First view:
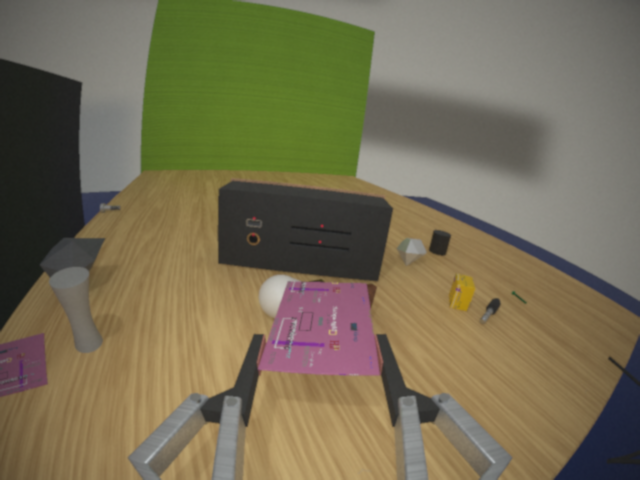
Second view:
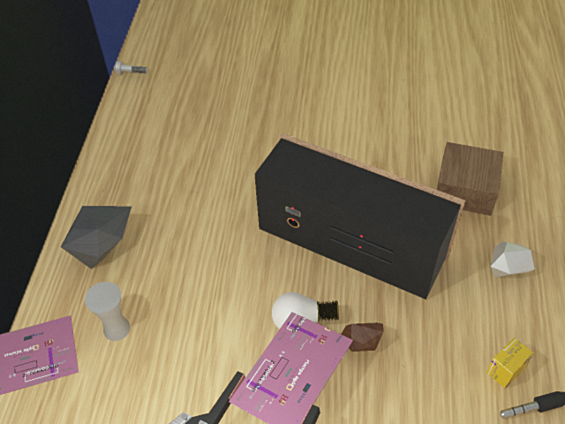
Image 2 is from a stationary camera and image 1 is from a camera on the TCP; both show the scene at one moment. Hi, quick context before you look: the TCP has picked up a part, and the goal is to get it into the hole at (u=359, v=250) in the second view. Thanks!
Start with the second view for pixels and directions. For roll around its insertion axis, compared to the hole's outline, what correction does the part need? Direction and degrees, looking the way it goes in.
Clockwise 7°

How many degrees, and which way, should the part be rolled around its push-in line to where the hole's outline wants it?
7° clockwise.

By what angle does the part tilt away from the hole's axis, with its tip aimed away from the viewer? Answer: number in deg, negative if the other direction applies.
-1

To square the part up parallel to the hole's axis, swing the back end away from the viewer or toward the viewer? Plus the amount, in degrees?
1° toward

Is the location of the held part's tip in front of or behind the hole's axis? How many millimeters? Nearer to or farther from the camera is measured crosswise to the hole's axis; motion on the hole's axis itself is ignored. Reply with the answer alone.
6.9 mm in front

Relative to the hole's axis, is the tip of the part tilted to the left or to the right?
Right

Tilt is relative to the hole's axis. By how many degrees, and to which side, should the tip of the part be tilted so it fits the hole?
4° to the left

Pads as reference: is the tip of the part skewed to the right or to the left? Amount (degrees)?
4° right
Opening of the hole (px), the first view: [319, 246]
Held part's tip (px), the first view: [326, 282]
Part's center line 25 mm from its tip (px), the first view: [325, 302]
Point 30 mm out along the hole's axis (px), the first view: [319, 259]
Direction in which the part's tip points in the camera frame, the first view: [0.06, -0.34, 0.94]
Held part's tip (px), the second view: [321, 325]
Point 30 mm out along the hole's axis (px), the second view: [344, 277]
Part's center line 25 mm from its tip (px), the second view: [304, 351]
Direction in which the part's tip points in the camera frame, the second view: [0.53, -0.67, 0.51]
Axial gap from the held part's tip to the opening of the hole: 81.3 mm
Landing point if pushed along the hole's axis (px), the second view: [365, 248]
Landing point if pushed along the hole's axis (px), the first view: [325, 241]
